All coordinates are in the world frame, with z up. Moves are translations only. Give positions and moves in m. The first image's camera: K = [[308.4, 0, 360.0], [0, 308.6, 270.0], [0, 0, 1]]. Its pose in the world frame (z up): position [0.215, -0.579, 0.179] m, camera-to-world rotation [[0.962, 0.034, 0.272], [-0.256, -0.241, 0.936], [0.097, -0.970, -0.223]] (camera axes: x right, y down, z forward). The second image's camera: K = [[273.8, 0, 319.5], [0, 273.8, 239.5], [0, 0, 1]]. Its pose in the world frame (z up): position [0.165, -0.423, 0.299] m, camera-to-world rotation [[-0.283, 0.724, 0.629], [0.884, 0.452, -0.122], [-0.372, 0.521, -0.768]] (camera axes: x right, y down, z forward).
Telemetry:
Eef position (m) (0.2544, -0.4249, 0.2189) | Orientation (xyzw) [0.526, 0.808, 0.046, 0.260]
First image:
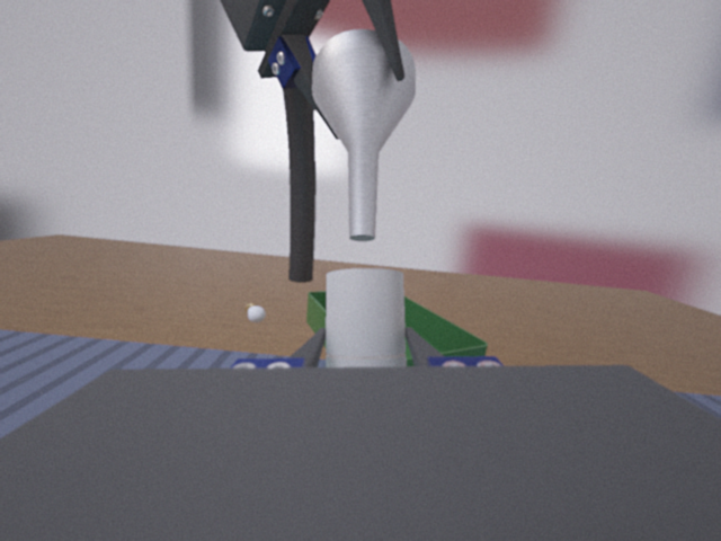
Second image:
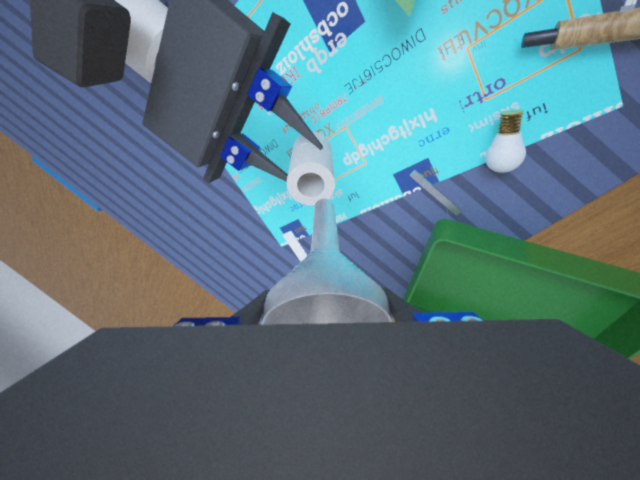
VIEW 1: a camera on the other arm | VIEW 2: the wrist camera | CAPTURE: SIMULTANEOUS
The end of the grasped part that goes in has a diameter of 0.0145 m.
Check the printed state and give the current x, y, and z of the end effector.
(0.2544, -0.4249, 0.2189)

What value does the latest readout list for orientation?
[0.526, 0.808, 0.046, 0.260]

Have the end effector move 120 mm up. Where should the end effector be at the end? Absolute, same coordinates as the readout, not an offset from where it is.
(0.2544, -0.4249, 0.3389)
